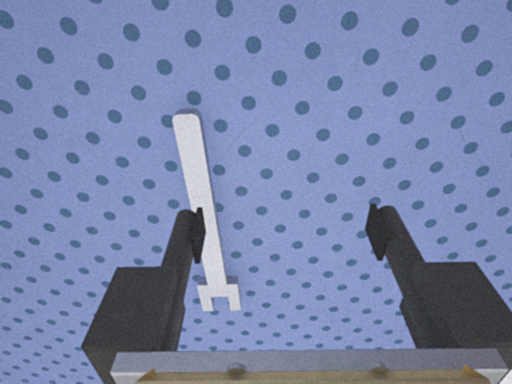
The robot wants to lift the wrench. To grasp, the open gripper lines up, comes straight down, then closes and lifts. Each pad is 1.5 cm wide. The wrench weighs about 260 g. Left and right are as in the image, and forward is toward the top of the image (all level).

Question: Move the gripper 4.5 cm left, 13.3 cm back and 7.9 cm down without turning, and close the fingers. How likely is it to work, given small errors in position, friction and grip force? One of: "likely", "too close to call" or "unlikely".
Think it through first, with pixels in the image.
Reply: Open fingertips: (178, 277) and (260, 276)
Their height above the table: 0.4 cm
Way in: clear.
The fingers overlap it by 0.6 cm from their tips.
Width at the pads: 3.4 cm
Once gripped, the pads press on it head-on.
Weight: about 260 g
Center of mass: (209, 238), 4.9 cm horizontally from the middle of where it's gripped
The pads can hold that.
Answer: likely
